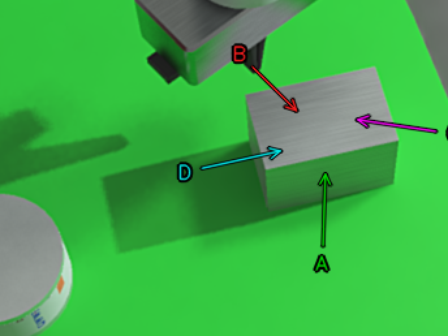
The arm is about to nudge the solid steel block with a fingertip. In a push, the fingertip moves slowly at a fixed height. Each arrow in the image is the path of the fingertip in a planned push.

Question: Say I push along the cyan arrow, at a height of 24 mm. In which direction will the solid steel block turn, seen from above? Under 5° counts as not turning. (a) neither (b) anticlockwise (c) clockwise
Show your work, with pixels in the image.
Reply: The push goes from (201, 168) to (280, 151).
In the image, it goes mostly right.
The center of mass is at (320, 140).
The push's line passes through the center of mass.
Pushing right, through the center of mass, slides it with almost no turn.
Answer: a
